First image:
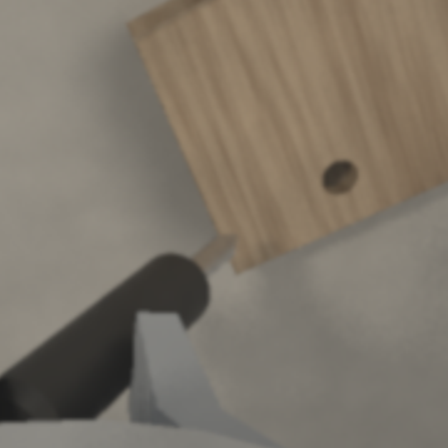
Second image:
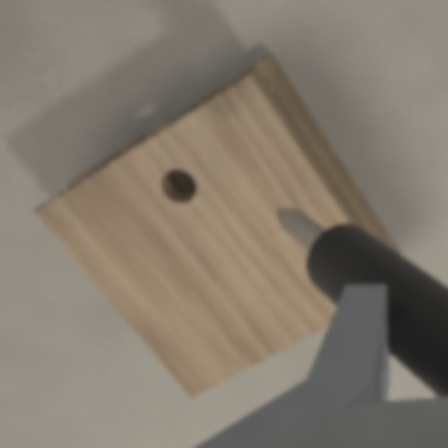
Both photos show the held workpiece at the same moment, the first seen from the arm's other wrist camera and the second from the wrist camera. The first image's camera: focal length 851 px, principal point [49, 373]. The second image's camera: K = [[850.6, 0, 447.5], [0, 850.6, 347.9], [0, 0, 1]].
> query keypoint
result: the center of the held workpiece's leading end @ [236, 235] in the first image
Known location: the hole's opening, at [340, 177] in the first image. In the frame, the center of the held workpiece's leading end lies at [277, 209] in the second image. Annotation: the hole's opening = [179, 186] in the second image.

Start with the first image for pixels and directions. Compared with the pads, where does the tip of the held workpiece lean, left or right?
right
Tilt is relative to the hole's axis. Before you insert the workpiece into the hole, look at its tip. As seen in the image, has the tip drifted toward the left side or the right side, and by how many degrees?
The right side, 31 degrees
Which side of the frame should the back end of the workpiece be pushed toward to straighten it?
Right
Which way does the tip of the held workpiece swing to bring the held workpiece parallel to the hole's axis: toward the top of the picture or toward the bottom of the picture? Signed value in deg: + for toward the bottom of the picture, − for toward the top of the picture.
-1
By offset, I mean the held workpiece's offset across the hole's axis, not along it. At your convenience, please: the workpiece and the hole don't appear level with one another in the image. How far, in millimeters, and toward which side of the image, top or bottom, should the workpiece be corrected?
Toward the top, 2.9 mm
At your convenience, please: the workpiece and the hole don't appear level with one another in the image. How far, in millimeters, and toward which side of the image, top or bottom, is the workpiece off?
Toward the bottom, 2.9 mm
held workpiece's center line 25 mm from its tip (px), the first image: [187, 278]
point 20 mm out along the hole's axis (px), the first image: [368, 208]
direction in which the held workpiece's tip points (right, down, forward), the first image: [0.52, -0.43, 0.74]
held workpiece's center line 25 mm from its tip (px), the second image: [329, 249]
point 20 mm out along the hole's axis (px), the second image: [152, 216]
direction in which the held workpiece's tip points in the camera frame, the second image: [-0.52, -0.41, 0.75]
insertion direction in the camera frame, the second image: [0.00, -0.48, 0.88]
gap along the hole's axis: 2.71 cm
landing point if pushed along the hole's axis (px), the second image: [298, 168]
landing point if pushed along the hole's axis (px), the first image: [214, 190]
